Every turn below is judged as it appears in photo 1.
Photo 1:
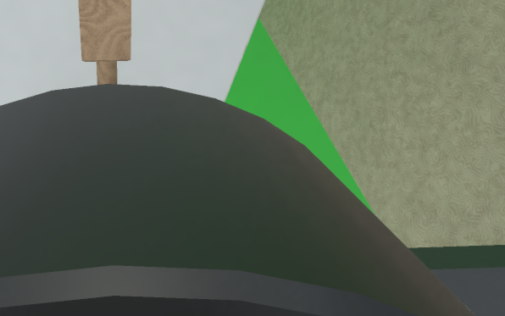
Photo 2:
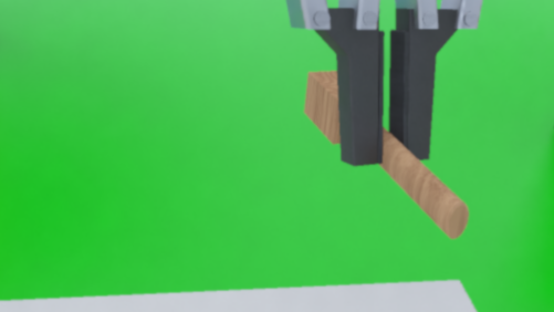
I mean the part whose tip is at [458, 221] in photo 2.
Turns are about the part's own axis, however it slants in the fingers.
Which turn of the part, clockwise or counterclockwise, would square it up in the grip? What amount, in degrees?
Counterclockwise, 1°
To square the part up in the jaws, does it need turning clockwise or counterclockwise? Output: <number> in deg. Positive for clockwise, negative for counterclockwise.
-1
